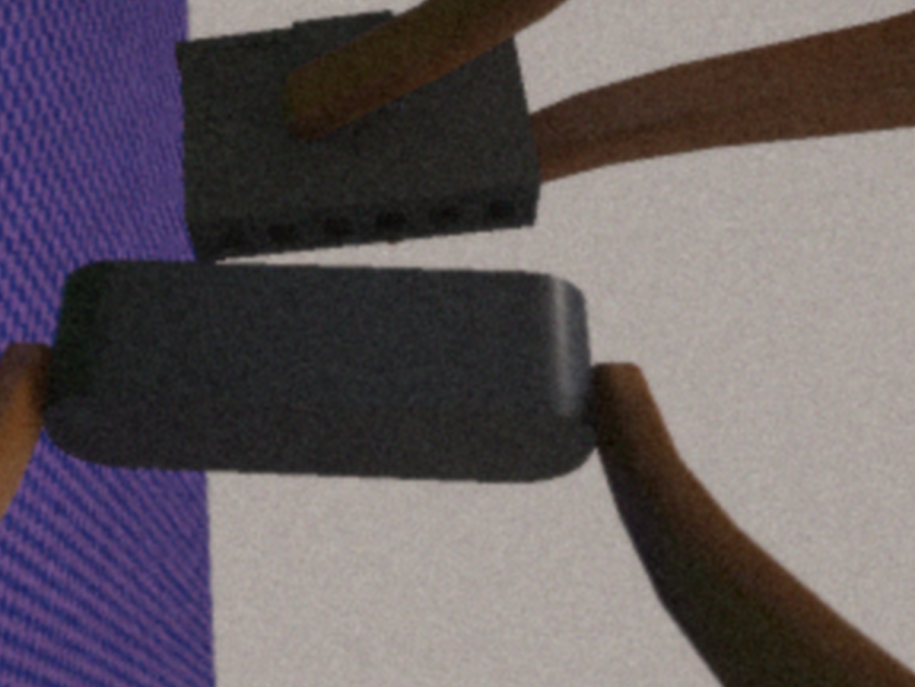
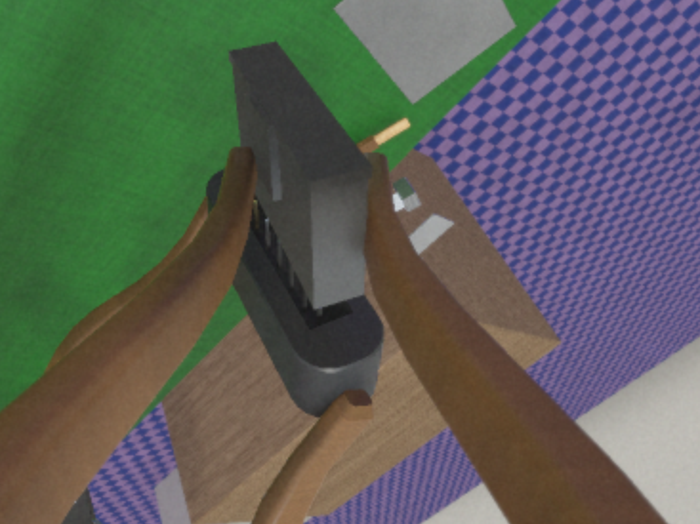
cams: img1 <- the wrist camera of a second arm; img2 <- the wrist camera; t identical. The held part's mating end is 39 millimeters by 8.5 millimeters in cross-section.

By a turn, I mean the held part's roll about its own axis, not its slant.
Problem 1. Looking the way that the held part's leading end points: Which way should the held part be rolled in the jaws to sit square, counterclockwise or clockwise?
Clockwise

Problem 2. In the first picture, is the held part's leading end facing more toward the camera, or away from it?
Toward

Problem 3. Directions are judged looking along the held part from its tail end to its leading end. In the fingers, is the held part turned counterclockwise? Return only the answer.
Yes
